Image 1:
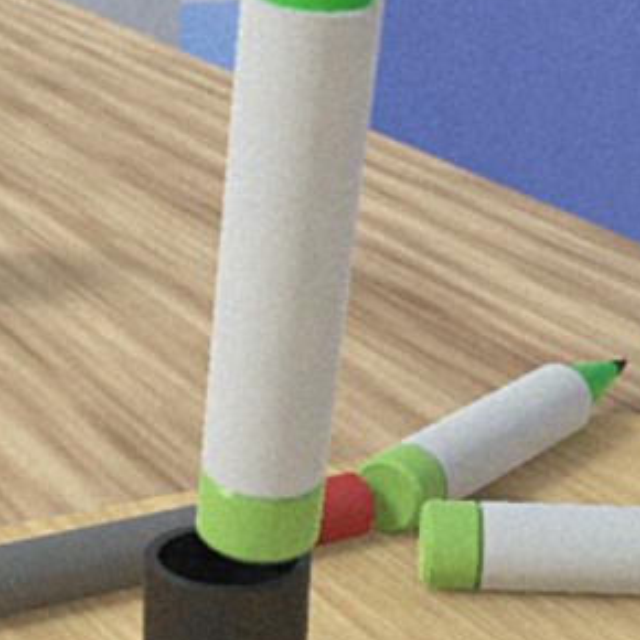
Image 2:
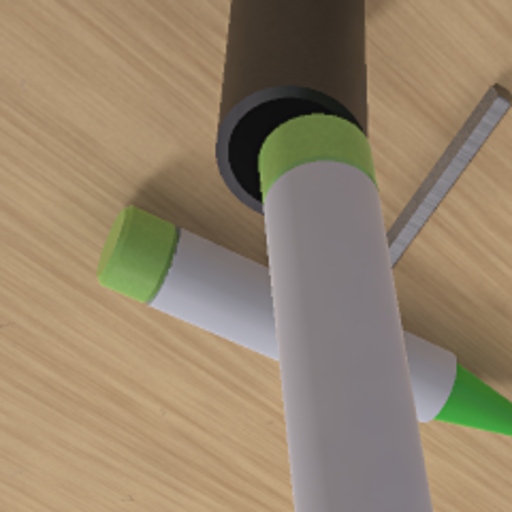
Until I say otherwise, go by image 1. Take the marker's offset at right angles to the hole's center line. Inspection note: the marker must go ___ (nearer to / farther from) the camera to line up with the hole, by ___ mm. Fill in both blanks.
Nearer to, 0.8 mm
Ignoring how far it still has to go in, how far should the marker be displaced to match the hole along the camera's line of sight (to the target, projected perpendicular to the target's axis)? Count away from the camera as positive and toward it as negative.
-0.8 mm
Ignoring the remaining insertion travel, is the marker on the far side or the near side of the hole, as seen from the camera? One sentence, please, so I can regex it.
It is on the far side.
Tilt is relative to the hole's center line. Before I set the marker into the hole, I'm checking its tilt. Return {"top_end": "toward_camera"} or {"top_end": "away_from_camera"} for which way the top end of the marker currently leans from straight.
{"top_end": "toward_camera"}
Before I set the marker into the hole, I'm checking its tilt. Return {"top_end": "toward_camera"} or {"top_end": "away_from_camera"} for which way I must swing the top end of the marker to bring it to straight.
{"top_end": "away_from_camera"}
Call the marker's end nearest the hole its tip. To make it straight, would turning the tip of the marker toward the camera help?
Yes
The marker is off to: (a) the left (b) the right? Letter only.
b
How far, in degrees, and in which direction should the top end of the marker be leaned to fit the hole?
3° to the left
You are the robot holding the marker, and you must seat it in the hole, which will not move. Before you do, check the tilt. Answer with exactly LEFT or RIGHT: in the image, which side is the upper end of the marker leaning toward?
RIGHT
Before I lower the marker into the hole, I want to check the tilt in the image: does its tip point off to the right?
No
